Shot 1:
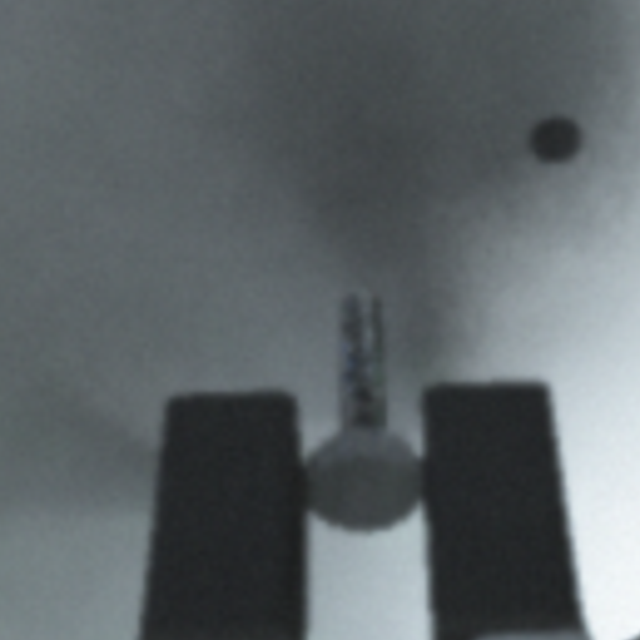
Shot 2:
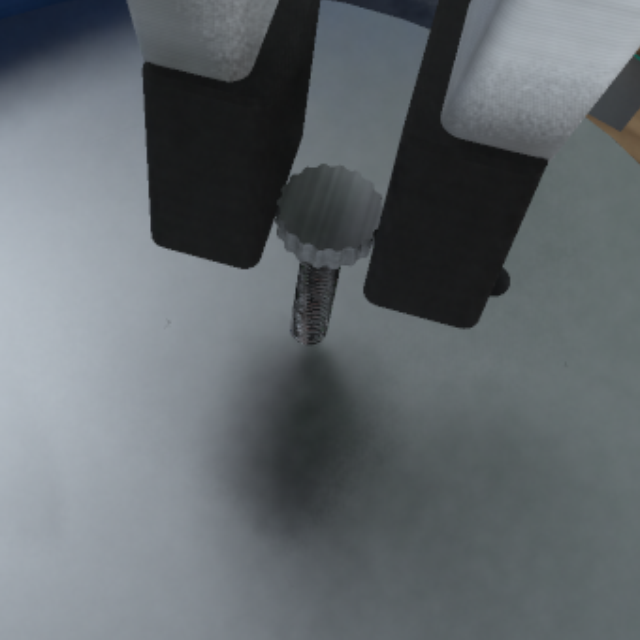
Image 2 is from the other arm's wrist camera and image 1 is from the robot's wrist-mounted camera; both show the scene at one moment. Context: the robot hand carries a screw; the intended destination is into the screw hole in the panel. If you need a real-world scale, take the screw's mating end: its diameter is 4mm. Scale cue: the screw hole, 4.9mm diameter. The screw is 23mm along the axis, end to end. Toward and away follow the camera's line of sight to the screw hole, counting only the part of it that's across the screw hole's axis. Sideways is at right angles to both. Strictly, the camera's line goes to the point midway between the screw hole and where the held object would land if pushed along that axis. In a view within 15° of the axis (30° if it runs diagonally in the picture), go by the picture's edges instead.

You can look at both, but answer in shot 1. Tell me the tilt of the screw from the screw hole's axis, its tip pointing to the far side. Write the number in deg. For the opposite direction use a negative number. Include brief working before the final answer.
If it were straight, the screw would be seen about 40° from end-on
It's seen about 42° from end-on
Its tail end leans 42 - 40 = 2° to the far side, so its tip points to the near side
Final answer: -2

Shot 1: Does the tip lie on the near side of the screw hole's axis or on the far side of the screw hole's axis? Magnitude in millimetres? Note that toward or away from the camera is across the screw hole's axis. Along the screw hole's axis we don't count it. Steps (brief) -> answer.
Shot 1: tip at (360, 304), screw hole at (555, 140)
Shot 2: tip at (308, 329), screw hole at (488, 278)
Let g be the gap along the axis, d the offset away from shot 1's camera, and s the offset to the right in shot 1
s ≈ -18.8 mm
In shot 1 it looks 10.9 mm out along the axis: 0.56 g + 0.82 d + 0.1 s = 10.9
In shot 2 it looks -12.2 mm out along the axis: 0.59 g - 0.79 d + 0.19 s = -12.2
Solving: g = 3.3 mm, d = 13.4 mm
Final answer: far side, 13.4 mm

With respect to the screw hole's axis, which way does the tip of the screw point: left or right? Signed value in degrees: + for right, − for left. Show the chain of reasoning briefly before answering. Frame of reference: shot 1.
Tip at (360, 304)
20 mm back along its center line: (363, 468)
If it were straight, that would be at (364, 462)
The difference has a component of 1.2 px left
At about 12.33 px/mm, that's 1.2 / 12.33 = 0.1 mm
Its tail end leans asin(0.1 / 20) = 0° that way
Final answer: 0
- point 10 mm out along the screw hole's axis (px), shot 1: (569, 208)
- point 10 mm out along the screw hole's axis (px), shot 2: (510, 227)
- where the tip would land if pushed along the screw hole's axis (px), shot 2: (305, 344)
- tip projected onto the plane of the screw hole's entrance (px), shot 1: (360, 282)

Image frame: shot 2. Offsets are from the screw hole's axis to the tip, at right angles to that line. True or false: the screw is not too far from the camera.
True

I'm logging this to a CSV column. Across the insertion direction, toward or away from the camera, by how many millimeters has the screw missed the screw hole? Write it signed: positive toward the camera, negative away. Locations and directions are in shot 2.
15.7
